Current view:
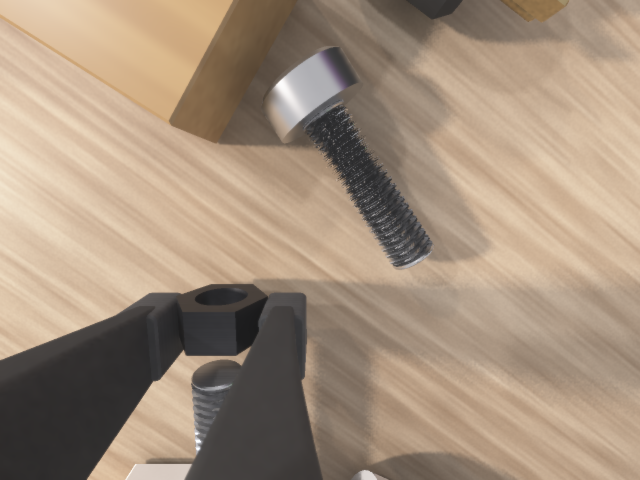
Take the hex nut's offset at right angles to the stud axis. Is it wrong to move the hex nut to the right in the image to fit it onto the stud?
Yes

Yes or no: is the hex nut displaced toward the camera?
No

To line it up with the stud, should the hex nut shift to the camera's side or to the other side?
the camera's side

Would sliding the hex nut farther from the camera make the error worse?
Yes
